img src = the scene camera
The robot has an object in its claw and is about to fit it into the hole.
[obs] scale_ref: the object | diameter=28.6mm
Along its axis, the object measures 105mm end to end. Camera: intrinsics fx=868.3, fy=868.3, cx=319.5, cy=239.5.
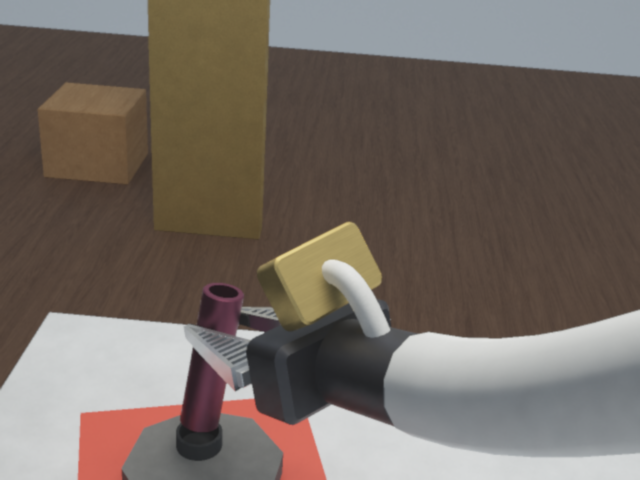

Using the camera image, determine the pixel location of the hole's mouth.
(199, 430)
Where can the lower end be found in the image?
(199, 420)
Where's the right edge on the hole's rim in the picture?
(219, 430)
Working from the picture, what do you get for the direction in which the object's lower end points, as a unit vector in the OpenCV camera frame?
[-0.21, 0.92, 0.34]
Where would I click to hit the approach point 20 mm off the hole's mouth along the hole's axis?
(199, 409)
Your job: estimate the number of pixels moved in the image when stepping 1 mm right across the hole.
1.4
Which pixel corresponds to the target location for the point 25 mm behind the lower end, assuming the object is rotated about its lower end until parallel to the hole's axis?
(199, 393)
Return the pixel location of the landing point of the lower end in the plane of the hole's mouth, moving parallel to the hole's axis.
(199, 431)
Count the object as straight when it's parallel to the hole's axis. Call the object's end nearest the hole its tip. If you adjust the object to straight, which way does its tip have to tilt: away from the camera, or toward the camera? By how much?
Away from the camera, 7 degrees
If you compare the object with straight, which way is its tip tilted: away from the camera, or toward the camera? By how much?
Toward the camera, 7 degrees
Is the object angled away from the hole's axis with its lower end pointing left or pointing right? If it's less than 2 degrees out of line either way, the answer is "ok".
left
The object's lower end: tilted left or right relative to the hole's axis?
left
